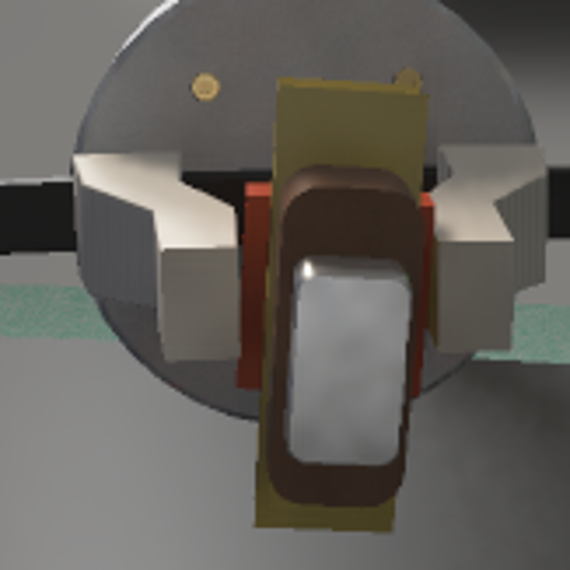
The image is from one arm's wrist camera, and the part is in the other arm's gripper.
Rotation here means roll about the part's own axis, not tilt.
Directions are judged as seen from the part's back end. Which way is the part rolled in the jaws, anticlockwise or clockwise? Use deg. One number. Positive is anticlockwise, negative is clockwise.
4

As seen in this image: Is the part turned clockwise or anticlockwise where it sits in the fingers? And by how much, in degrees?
Clockwise, 4 degrees

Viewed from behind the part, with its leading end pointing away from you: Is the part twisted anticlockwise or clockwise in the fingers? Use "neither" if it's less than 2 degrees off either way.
Anticlockwise

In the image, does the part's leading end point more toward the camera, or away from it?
Toward

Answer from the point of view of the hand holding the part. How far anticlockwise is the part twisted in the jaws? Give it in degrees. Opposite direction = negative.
4
